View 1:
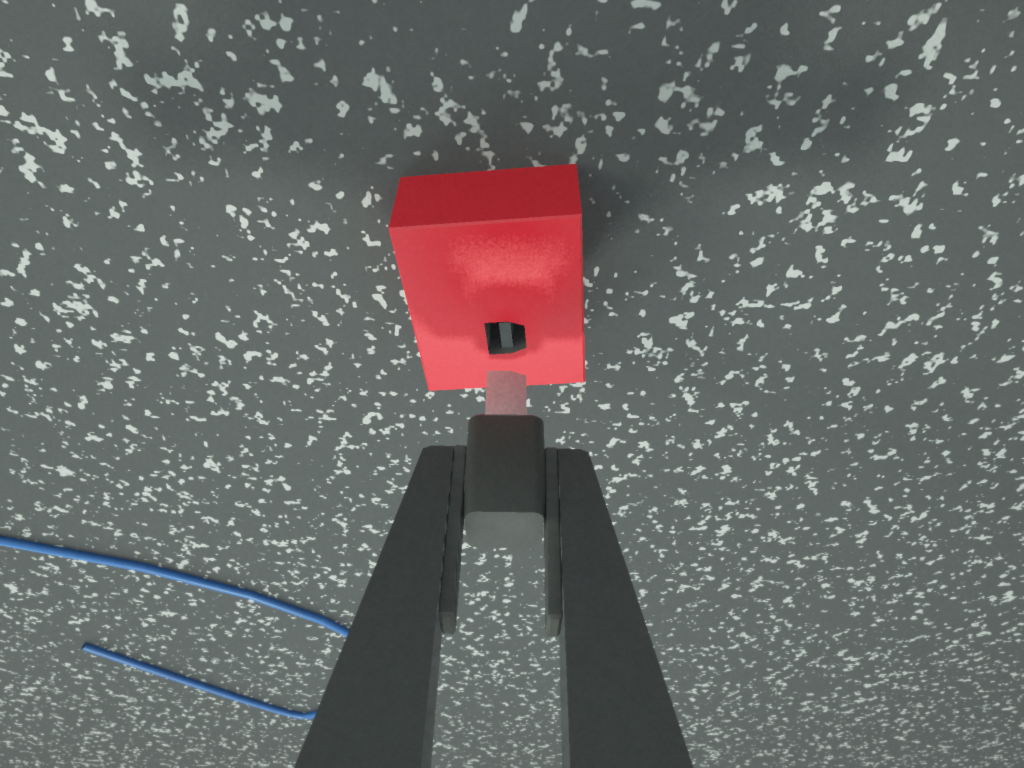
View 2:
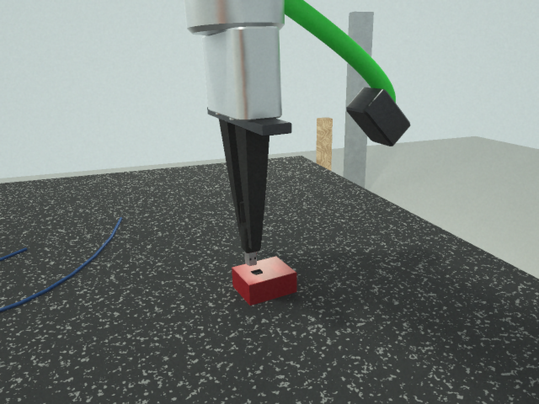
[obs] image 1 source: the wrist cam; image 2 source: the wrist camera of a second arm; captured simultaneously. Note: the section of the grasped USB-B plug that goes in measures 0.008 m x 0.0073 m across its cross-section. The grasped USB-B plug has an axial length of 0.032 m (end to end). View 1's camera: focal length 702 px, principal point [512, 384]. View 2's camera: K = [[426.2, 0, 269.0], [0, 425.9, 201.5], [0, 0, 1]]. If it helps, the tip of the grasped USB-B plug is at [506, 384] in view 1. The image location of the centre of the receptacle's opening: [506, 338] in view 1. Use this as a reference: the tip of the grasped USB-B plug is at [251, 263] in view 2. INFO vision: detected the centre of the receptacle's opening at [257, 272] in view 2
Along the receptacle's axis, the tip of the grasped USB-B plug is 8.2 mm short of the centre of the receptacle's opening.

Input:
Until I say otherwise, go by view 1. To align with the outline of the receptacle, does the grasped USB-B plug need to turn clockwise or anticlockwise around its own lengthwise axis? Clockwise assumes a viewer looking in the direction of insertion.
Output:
Anticlockwise

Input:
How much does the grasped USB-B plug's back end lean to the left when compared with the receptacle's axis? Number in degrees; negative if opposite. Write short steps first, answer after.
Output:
Tip at [506, 384]
30 mm back along its center line: [504, 521]
If it were straight, that would be at [503, 519]
The difference has a component of 0.5 px to the right
At about 6.27 px/mm, that's 0.5 / 6.27 = 0.1 mm
Its back end leans asin(0.1 / 30) = 0° that way
Final answer: 0

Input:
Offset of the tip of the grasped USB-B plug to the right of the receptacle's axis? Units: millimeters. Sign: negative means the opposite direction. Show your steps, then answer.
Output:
Tip at [506, 384], receptacle at [506, 338]
Gap along the axis ≈ 8.2 mm
Pushed straight in, it lands at [507, 354]
Its miss has a component of 1.5 px to the right
Scale that way ≈ 5.13 px/mm
Offset = 1.5 / 5.13 = 0.3 mm
Final answer: 0.3

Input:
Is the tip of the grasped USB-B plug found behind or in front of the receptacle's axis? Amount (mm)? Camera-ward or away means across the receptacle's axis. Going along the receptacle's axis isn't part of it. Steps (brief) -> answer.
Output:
View 1: tip at [506, 384], receptacle at [506, 338]
View 2: tip at [251, 263], receptacle at [257, 272]
Let g be the gap along the axis, d the offset away from view 1's camera, and s the offset to the right in view 1
s ≈ 0.3 mm
In view 1 it looks 8.8 mm out along the axis: 0.67 g + 0.74 d = 8.8
In view 2 it looks 6.5 mm out along the axis: 0.88 g - 0.15 d - 0.44 s = 6.5
Solving: g = 8.3 mm, d = 4.4 mm
Final answer: 4.4 mm behind

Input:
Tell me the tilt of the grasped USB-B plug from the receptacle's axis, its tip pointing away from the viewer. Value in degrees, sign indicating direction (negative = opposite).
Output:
-1
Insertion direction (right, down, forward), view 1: [0.01, -0.72, 0.70]
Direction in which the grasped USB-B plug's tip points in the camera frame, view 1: [0.01, -0.73, 0.68]
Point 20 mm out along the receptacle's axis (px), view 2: [256, 248]
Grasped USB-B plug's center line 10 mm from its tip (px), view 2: [250, 251]
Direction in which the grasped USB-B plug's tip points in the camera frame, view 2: [0.04, 0.94, 0.33]
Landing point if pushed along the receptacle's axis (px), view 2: [252, 273]
